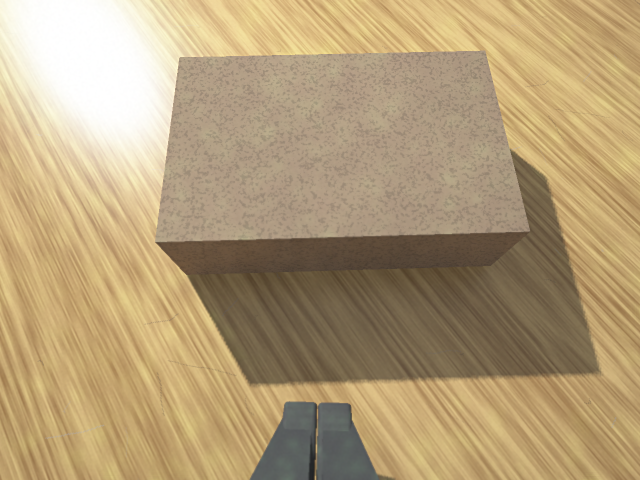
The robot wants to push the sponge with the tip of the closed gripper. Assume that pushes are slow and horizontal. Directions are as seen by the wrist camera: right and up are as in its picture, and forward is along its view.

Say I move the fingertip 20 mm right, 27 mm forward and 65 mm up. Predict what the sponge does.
It slides, and turns counterclockwise by about 15° (seen from above).

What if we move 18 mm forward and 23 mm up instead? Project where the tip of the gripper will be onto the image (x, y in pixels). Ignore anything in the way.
(317, 309)
